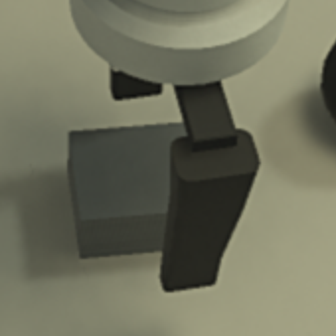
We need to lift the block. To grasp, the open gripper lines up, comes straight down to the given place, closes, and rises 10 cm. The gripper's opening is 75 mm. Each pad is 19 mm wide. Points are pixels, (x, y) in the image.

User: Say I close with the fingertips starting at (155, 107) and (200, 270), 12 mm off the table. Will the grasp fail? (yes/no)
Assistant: no
